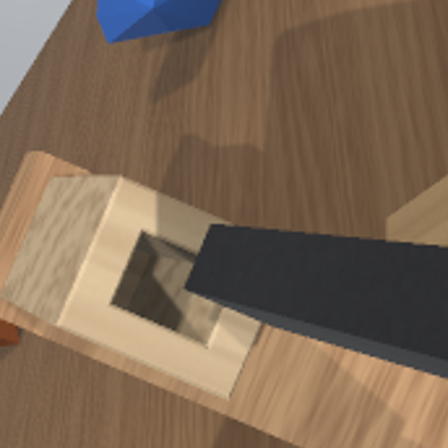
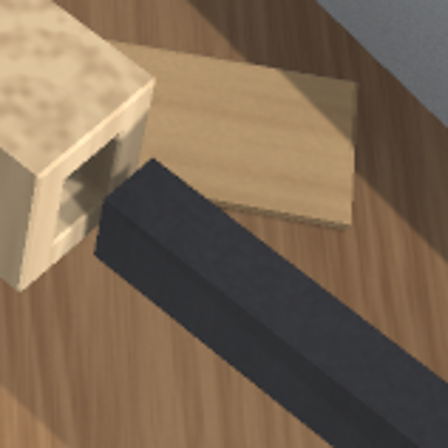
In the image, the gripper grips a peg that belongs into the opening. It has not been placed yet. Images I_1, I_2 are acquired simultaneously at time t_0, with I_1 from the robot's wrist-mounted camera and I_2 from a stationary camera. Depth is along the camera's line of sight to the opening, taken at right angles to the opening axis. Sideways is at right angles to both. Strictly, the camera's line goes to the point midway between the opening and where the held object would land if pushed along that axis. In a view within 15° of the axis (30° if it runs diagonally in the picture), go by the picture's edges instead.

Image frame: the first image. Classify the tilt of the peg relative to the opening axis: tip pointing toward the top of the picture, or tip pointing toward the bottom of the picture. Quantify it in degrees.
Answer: 0°
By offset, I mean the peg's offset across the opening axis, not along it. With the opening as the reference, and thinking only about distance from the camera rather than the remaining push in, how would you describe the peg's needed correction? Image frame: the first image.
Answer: Closer to the camera
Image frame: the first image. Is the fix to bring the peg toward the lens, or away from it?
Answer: Toward the lens, 6 mm.
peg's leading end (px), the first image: (241, 275)
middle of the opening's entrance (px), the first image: (175, 288)
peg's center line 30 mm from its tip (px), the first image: (409, 309)
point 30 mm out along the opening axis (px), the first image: (316, 327)
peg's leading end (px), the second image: (122, 206)
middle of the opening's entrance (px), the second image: (88, 188)
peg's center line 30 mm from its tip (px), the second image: (365, 396)
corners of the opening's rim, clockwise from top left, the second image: (65, 179), (122, 132), (109, 196), (54, 243)
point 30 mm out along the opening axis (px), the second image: (332, 380)
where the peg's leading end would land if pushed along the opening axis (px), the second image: (108, 195)
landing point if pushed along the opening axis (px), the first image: (233, 273)
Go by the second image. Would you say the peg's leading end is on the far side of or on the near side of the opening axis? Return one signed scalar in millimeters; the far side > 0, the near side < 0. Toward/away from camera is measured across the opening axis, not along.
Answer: 6
